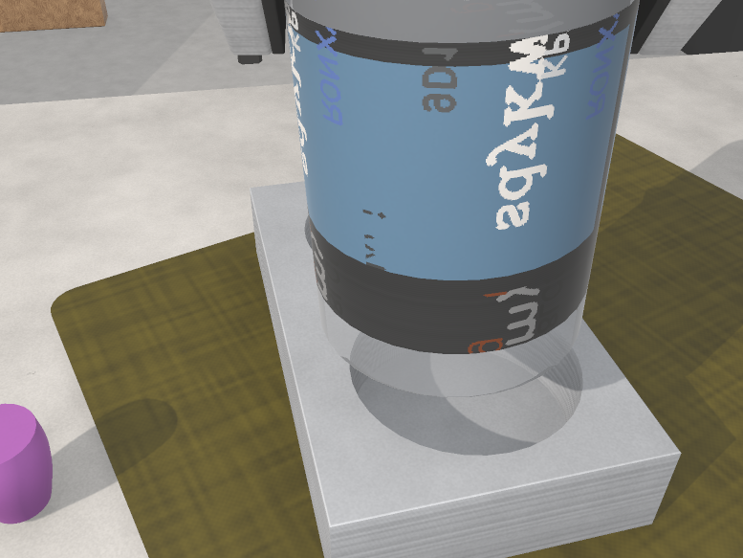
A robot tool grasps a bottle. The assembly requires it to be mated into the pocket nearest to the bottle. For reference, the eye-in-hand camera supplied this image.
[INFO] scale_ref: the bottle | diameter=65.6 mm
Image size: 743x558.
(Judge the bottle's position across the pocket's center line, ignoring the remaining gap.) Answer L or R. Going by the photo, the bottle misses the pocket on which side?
L
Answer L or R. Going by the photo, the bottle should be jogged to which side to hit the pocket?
R
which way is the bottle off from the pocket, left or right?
left
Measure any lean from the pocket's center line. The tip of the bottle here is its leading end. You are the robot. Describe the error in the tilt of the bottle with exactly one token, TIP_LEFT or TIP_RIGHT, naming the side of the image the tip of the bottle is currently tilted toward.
TIP_RIGHT
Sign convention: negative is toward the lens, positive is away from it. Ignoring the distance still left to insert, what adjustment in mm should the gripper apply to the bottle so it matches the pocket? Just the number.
10.8
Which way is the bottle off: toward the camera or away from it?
Toward the camera, 10.8 mm.
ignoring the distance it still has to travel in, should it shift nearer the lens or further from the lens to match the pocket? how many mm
further from the lens, 10.8 mm
